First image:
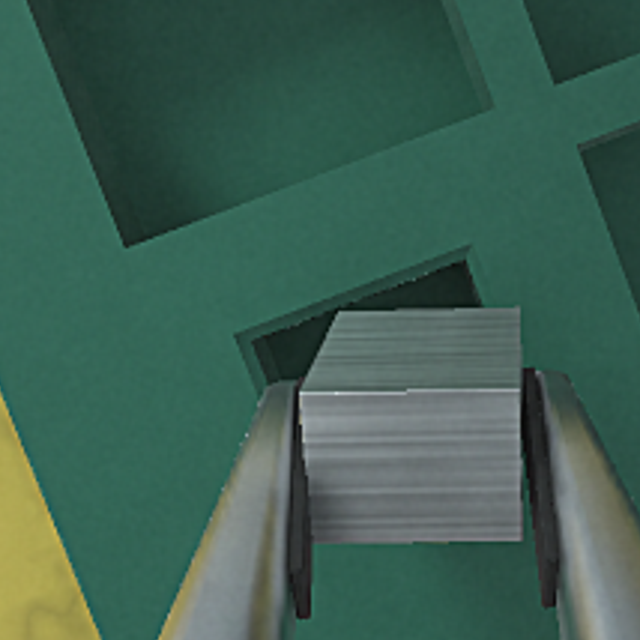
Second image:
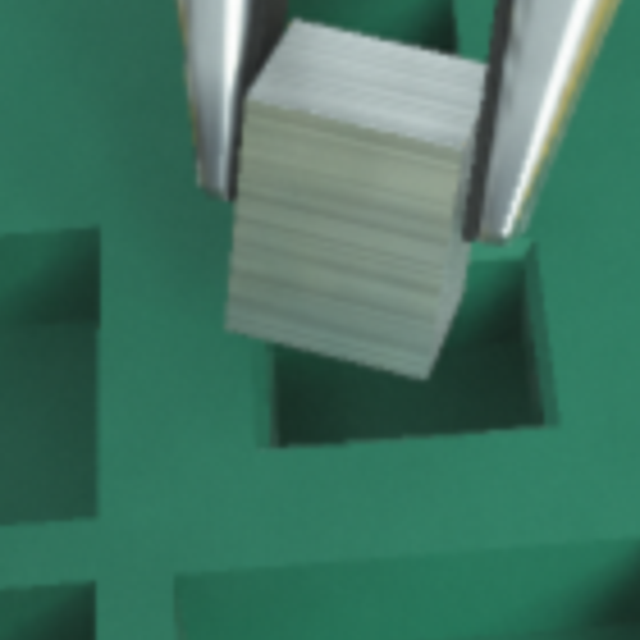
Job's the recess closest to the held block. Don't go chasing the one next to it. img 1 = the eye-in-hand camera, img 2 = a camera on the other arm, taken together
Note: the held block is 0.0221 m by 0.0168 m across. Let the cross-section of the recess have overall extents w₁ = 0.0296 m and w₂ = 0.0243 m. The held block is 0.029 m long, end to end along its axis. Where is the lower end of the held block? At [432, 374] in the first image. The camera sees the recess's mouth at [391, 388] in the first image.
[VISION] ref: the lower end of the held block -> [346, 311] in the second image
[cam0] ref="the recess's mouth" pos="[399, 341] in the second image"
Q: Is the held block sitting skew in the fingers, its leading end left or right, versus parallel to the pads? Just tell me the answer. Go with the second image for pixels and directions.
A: Left
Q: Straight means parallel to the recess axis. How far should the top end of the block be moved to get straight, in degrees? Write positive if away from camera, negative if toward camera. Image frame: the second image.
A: -13°
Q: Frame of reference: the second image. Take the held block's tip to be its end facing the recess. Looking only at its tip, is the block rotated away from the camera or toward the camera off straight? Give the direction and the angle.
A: Toward the camera, 13°
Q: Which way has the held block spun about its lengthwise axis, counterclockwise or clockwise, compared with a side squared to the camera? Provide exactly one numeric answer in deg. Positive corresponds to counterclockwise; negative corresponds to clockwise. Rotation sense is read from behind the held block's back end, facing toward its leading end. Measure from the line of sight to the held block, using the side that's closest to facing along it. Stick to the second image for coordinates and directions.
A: -11
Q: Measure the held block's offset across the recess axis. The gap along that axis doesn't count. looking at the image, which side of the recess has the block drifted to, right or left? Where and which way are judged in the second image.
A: left
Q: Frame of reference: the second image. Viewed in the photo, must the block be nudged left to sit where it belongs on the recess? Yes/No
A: No
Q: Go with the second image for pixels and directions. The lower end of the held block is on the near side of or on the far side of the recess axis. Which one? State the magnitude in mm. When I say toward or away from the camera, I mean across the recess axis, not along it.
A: Near side, 0.2 mm
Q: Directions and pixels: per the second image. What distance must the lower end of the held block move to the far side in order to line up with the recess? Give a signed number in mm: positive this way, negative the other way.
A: 0.2
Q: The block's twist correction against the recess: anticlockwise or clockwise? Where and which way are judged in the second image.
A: The twist correction is anticlockwise.
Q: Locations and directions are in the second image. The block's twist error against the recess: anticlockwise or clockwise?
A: The twist error is clockwise.
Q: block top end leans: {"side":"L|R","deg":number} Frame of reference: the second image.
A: {"side":"R","deg":10}
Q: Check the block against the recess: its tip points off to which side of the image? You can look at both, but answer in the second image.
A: Left
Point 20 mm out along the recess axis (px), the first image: [388, 401]
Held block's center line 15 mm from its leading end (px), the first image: [422, 419]
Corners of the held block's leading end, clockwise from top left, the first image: [338, 311], [520, 306], [523, 435], [348, 439]
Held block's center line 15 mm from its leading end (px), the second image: [360, 195]
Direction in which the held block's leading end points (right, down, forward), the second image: [-0.12, 0.77, 0.63]
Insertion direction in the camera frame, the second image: [0.04, 0.60, 0.80]
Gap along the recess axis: 5.9 mm
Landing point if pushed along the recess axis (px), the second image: [349, 346]
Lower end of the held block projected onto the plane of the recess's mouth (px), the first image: [431, 371]
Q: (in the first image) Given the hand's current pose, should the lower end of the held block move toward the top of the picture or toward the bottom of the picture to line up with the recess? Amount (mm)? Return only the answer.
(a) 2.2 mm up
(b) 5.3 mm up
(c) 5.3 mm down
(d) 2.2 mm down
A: d
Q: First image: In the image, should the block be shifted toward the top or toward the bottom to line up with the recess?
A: Toward the bottom
